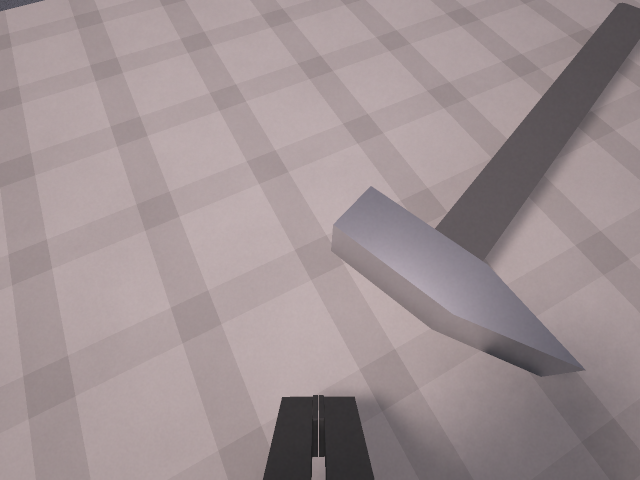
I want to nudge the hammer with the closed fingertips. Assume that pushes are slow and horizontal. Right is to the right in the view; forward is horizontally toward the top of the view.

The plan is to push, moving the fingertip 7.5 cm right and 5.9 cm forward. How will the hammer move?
It slides, and turns counterclockwise by about 40° (seen from above).

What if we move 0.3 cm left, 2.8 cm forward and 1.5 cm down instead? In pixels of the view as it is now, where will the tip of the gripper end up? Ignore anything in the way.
(310, 334)

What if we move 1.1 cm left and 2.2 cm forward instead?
(286, 342)
